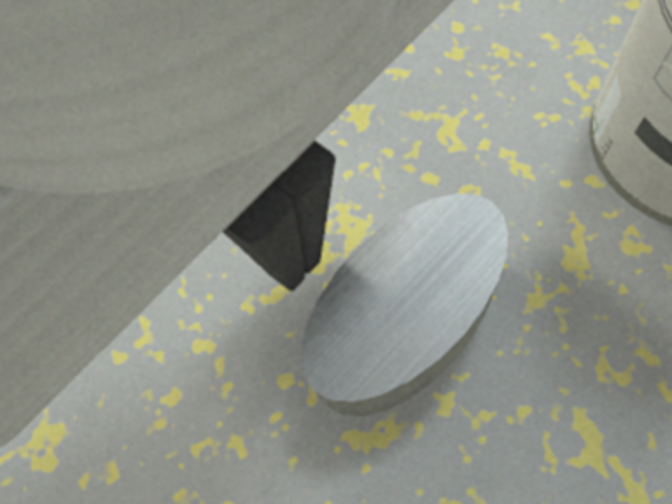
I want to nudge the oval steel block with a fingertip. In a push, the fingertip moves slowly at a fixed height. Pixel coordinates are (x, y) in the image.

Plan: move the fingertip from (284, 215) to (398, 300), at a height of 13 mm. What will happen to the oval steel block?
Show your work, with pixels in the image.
In the image, it goes mostly right.
The center of mass is at (409, 306).
The push's line passes through the center of mass.
Pushing right, through the center of mass, slides it with almost no turn.
Answer: It slides along with almost no turn.
